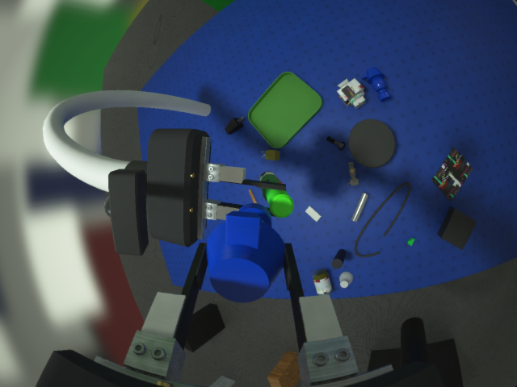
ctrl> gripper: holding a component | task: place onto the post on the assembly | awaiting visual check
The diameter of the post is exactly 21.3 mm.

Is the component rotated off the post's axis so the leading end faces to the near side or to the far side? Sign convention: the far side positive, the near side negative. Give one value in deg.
-1.8
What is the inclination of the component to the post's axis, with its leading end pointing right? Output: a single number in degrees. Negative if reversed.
6.2
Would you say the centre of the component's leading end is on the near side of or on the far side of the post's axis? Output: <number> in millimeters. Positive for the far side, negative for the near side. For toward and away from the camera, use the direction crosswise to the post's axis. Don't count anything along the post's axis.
3
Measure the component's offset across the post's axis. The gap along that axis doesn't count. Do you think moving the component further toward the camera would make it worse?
No
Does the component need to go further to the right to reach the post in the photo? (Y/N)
Y
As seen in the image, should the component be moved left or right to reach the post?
Right
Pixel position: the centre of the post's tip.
(282, 206)
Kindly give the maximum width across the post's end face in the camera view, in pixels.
20 px
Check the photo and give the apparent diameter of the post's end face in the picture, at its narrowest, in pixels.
19 px
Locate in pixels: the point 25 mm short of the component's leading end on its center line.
(250, 233)
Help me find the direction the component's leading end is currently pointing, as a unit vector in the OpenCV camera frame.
[0.09, -0.26, 0.96]
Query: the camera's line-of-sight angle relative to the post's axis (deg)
17.8°
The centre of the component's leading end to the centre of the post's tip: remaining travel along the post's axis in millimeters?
Hard to tell from this far: roughly 0 to 17 mm. A closer look would settle it.
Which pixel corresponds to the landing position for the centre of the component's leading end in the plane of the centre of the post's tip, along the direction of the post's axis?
(253, 217)
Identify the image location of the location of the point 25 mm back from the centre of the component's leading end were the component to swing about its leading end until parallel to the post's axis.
(253, 231)
